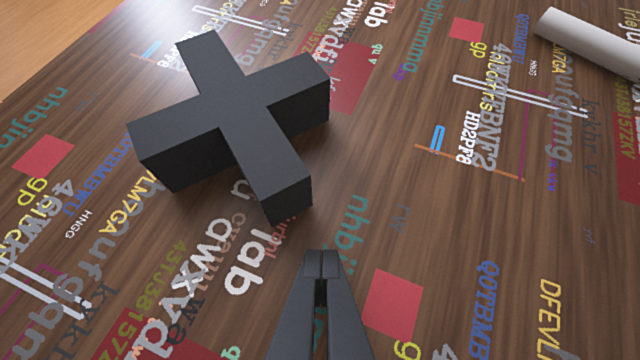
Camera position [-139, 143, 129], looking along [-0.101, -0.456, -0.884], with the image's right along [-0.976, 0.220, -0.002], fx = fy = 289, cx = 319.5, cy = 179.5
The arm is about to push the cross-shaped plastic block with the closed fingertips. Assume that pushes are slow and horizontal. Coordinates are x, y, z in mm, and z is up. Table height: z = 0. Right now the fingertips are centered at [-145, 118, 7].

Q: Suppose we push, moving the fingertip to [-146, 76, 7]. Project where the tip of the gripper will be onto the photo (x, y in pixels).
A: [304, 174]

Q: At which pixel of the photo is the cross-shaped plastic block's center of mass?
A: [241, 121]

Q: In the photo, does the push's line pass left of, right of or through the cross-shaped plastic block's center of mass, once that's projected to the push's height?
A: Right of it

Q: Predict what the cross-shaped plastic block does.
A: It slides, and turns counterclockwise by about 10° (seen from above).

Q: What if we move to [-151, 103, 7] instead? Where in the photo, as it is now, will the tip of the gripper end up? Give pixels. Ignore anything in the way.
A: [327, 225]

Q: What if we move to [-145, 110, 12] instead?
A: [317, 240]
